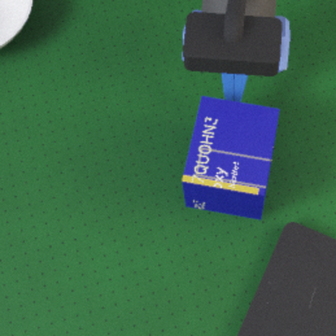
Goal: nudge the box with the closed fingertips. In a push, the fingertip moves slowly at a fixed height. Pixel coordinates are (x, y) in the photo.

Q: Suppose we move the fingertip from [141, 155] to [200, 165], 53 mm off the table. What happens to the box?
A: It slides, and turns counterclockwise by about 5° (seen from above).
